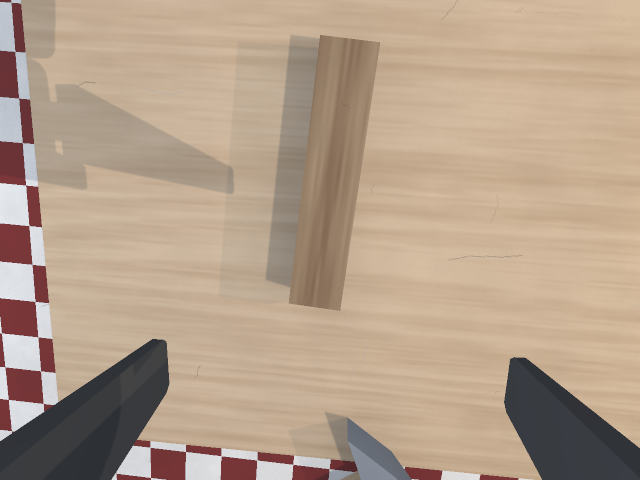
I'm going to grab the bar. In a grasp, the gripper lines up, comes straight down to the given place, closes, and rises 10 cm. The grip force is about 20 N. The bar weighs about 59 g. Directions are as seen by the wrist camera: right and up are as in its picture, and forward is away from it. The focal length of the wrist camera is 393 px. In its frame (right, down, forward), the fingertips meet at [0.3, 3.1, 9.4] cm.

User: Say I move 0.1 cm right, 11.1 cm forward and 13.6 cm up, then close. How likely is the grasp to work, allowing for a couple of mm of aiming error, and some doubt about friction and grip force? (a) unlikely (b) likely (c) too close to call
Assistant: b
